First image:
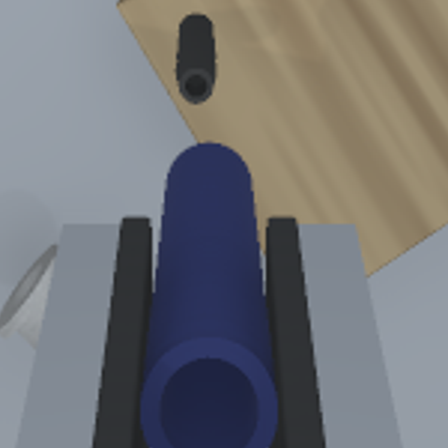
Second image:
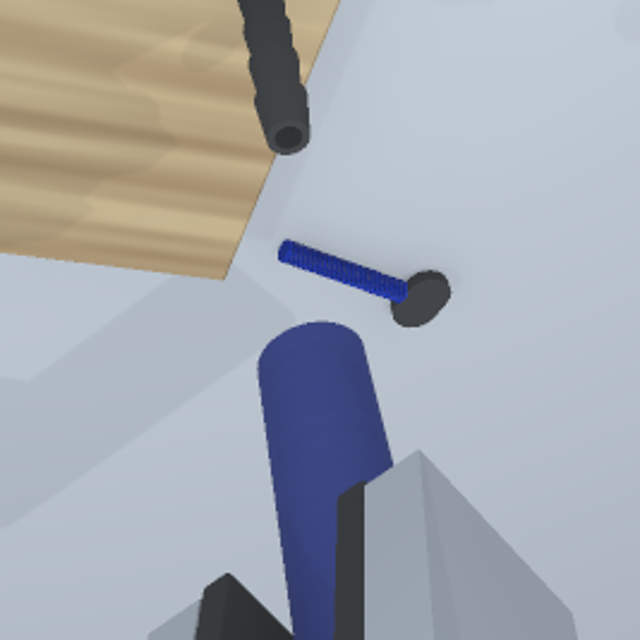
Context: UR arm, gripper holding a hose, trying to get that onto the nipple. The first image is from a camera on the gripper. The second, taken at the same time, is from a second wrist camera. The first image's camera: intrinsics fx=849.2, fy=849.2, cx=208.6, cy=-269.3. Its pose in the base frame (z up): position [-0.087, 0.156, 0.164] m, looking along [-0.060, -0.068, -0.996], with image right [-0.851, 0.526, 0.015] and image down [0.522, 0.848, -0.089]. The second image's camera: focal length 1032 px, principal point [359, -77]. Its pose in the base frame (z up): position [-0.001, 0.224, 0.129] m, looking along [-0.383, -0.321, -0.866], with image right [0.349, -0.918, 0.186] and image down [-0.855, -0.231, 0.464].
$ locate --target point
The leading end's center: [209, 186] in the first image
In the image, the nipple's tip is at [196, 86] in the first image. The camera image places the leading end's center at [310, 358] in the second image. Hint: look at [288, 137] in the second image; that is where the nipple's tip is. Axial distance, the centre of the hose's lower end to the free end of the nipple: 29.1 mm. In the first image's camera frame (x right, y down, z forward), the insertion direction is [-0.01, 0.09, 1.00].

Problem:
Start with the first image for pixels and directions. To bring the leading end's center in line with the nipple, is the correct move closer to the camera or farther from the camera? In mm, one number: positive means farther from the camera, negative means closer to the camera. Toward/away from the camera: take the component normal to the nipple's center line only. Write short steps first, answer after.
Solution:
The first image: leading end at [209, 186], nipple at [196, 86]
The second image: leading end at [310, 358], nipple at [288, 137]
Let g be the gap along the axis, d the offset away from the first image's camera, and s the offset to the right in the first image
s ≈ 1.3 mm
In the first image it looks 9.9 mm out along the axis: 0.3 g + 0.95 d - 0.02 s = 9.9
In the second image it looks 18.5 mm out along the axis: 0.64 g - 0.65 d + 0.4 s = 18.5
Solving: g = 29.3 mm, d = 1.2 mm
So: -1.2
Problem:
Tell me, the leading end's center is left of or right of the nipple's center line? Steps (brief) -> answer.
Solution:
Leading end at [209, 186], nipple at [196, 86]
Gap along the axis ≈ 29.1 mm
Pushed straight on, it lands at [205, 94]
Its miss has a component of 9.5 px right
Scale that way ≈ 7.1 px/mm
Offset = 9.5 / 7.1 = 1.3 mm
So: right
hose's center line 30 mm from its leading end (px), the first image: [209, 371]
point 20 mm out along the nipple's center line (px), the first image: [196, 141]
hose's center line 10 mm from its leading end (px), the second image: [331, 464]
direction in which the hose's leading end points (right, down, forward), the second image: [-0.20, -0.46, 0.87]
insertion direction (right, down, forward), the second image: [-0.19, -0.46, 0.87]
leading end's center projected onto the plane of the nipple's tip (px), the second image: [272, 139]
